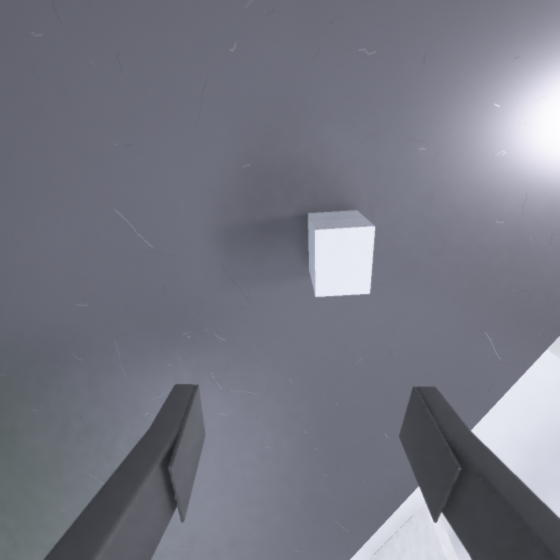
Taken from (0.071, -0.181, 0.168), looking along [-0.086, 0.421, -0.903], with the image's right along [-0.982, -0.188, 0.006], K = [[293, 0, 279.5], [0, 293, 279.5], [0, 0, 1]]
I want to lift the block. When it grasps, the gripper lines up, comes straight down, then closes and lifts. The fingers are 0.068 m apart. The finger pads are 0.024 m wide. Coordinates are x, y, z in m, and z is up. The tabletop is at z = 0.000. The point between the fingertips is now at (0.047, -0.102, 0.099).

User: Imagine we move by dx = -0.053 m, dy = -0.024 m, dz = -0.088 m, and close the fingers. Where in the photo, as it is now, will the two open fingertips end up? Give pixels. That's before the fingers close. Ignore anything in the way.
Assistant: (331, 268) and (446, 270)

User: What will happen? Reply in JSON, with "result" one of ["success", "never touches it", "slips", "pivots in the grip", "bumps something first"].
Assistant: {"result": "bumps something first"}

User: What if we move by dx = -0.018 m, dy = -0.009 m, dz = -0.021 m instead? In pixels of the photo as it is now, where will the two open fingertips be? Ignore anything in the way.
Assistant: (263, 354) and (436, 356)

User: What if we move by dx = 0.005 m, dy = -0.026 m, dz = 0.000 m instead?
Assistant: (191, 347) and (419, 349)
